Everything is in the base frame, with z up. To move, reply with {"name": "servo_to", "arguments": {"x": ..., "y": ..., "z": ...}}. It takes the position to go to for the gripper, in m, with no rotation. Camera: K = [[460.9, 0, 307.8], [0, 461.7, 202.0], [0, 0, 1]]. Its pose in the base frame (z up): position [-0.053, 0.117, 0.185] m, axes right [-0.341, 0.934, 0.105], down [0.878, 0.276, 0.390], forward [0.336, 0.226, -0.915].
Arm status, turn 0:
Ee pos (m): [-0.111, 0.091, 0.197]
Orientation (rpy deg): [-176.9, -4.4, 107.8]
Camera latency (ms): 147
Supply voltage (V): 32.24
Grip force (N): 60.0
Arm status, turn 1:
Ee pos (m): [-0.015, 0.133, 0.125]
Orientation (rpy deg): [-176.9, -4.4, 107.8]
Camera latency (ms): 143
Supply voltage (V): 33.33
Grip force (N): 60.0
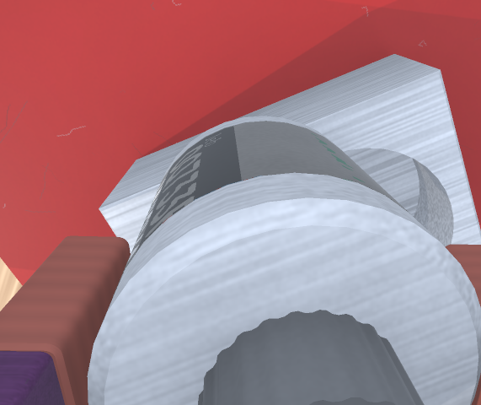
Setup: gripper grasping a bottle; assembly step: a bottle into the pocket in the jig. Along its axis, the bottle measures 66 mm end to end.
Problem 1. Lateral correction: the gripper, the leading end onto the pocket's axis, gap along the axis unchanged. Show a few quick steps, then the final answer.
Now at [-0.015, 0.133, 0.125]
Move by [0.001, 0.026, 0.000]
x: -0.015 + 0.001 = -0.014
y: 0.133 + 0.026 = 0.159
z: 0.125 + 0.000 = 0.125
Answer: {"name": "servo_to", "arguments": {"x": -0.014, "y": 0.159, "z": 0.125}}
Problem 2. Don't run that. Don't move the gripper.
{"name": "servo_to", "arguments": {"x": -0.015, "y": 0.133, "z": 0.125}}
